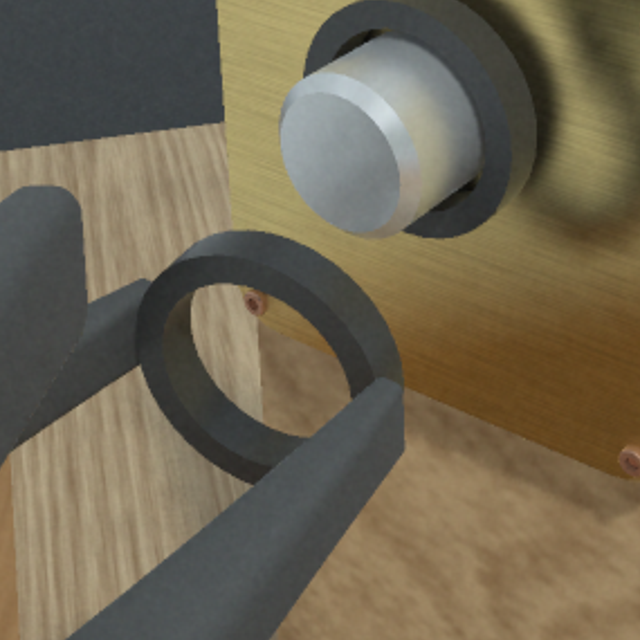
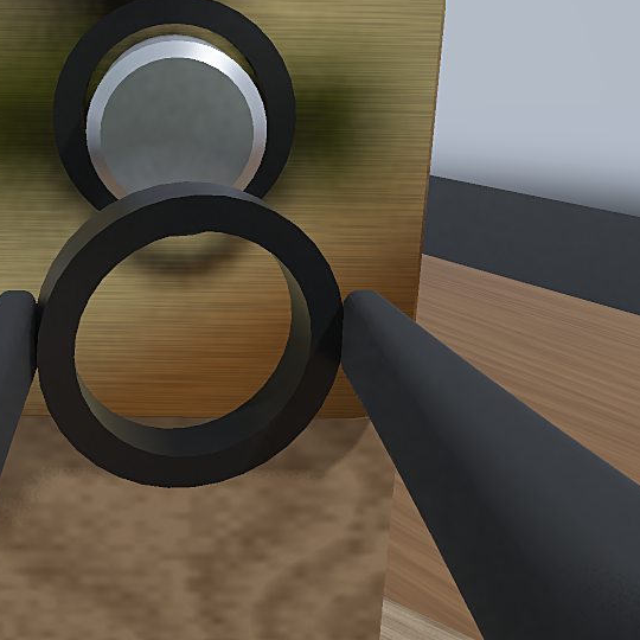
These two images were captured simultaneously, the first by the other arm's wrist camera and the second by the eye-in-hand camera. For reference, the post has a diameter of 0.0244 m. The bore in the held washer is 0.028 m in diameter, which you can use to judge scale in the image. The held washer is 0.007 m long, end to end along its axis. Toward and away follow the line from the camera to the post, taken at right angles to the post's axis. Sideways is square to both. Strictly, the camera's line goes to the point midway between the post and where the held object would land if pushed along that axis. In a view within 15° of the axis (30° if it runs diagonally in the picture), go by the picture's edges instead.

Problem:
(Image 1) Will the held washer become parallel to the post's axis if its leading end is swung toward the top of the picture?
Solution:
no
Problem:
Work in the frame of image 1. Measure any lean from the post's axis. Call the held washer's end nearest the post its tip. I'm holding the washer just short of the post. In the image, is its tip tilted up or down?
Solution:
Up
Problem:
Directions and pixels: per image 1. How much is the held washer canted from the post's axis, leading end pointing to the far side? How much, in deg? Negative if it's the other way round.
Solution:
7.3
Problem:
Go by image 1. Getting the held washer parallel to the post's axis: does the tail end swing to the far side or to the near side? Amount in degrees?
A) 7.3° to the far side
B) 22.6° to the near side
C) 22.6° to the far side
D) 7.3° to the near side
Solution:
A
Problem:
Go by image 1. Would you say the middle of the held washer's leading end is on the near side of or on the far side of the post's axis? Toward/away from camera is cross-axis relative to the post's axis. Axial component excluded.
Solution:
far side
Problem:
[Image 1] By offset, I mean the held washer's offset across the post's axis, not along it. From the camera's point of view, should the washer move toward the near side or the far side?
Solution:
Toward the near side.
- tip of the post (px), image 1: (338, 163)
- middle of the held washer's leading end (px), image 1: (281, 349)
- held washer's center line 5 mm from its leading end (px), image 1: (262, 370)
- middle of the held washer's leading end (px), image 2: (182, 325)
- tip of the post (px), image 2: (176, 135)
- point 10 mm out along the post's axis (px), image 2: (179, 148)
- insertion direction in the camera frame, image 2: [0.00, -0.25, 0.97]
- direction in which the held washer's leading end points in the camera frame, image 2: [-0.19, -0.26, 0.95]
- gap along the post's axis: 14.3 mm
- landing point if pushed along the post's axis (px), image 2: (179, 286)
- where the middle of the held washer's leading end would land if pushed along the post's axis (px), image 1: (348, 298)
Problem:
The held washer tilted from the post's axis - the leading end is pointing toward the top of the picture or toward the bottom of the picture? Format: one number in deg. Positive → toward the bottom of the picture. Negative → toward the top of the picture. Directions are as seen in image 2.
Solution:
-0.8
